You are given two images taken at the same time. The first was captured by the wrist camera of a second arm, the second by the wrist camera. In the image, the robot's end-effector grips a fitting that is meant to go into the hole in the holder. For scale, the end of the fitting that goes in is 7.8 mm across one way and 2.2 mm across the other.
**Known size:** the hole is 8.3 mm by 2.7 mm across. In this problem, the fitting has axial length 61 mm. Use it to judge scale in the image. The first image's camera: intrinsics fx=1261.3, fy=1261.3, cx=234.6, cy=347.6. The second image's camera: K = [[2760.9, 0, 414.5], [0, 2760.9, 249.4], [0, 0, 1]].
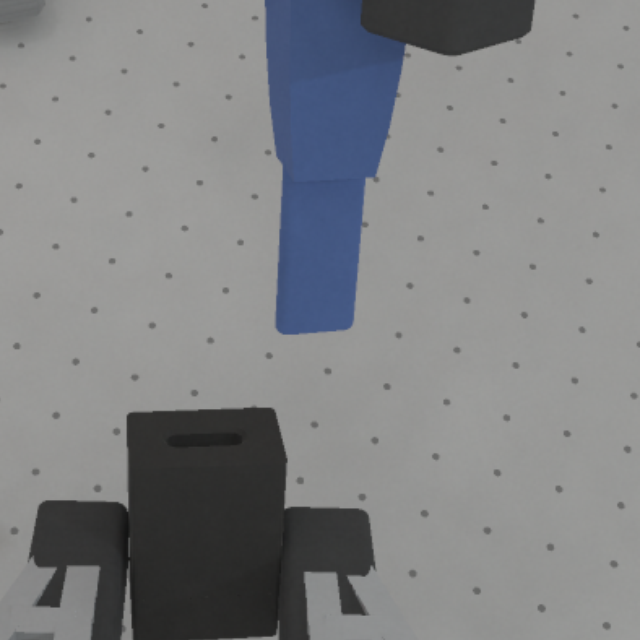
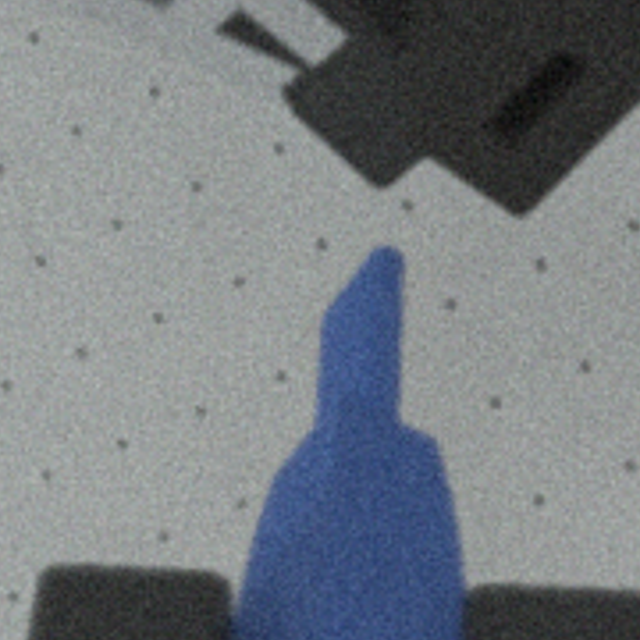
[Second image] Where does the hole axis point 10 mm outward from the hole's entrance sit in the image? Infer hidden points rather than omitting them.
(542, 183)
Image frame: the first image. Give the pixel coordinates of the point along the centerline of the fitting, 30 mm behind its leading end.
(334, 19)
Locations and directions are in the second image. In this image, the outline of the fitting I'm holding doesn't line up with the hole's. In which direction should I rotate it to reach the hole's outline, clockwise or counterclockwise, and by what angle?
Clockwise, 6°.
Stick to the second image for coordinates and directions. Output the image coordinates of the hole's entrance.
(538, 100)
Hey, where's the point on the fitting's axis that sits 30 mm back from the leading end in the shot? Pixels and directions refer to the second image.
(346, 616)
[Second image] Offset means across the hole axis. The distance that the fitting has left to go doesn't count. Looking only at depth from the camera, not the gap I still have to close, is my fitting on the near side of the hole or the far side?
It's on the far side.
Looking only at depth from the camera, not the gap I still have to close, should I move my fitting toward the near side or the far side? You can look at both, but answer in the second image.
Toward the near side.
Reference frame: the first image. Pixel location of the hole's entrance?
(205, 436)
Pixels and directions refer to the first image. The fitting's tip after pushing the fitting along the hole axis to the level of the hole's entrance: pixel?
(304, 468)
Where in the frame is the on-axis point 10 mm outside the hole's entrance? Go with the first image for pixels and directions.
(206, 356)
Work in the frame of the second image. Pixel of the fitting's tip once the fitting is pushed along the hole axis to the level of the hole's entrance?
(369, 143)
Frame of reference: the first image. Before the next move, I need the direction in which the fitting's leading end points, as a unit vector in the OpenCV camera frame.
[-0.03, 0.87, 0.50]
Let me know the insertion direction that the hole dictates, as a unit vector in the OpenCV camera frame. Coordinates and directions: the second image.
[0.01, -0.57, 0.82]
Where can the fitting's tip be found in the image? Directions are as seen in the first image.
(314, 327)
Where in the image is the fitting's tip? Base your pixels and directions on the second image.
(362, 288)
